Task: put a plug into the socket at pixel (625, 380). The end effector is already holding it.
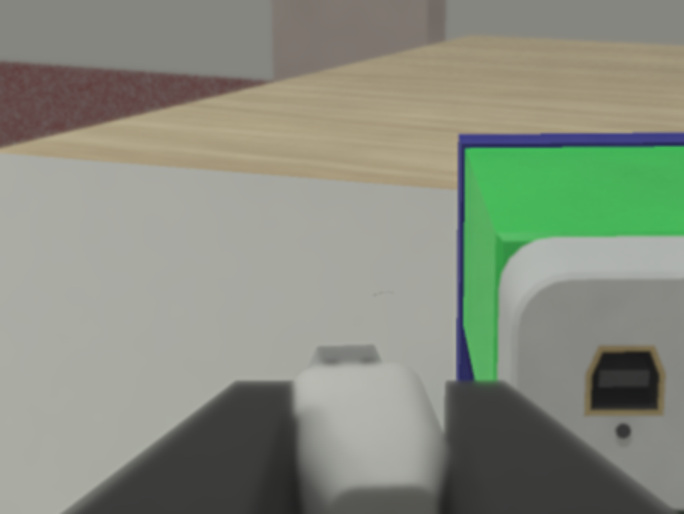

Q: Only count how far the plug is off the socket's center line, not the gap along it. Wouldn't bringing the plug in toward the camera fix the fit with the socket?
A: No

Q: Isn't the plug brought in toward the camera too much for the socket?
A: Yes

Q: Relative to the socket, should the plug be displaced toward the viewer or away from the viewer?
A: Away from the viewer

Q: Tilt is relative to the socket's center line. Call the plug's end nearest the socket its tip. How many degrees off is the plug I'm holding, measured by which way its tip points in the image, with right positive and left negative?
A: -5.9°

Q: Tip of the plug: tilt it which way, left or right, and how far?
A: 5.9° to the right

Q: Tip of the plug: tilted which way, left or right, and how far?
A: 5.9° to the left

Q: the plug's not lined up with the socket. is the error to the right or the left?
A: to the left
